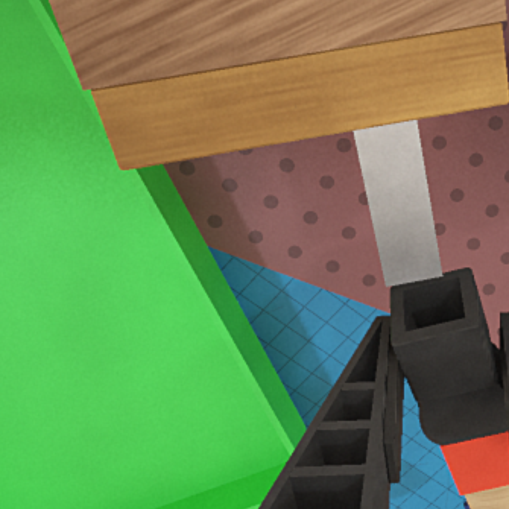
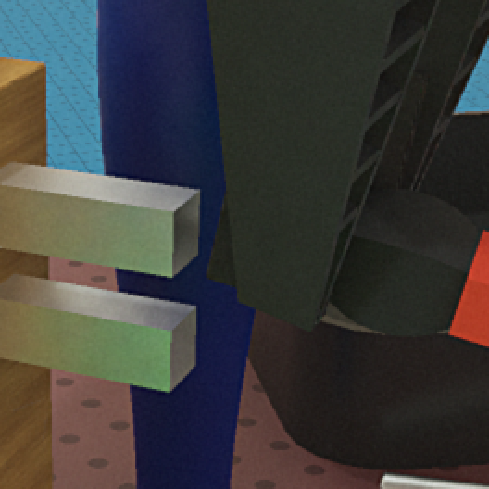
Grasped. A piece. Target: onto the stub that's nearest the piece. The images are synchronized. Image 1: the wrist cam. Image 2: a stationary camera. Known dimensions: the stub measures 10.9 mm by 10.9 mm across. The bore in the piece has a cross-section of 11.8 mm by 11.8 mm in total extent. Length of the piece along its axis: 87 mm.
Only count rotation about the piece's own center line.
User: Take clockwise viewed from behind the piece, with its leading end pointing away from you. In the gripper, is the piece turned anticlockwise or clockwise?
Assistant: clockwise
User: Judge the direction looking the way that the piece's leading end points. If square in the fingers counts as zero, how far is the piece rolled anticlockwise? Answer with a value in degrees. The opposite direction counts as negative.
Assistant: -3.7
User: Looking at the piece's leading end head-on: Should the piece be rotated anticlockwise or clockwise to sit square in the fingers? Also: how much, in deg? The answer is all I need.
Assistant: 3.7° clockwise
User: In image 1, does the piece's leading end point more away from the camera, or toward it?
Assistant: toward
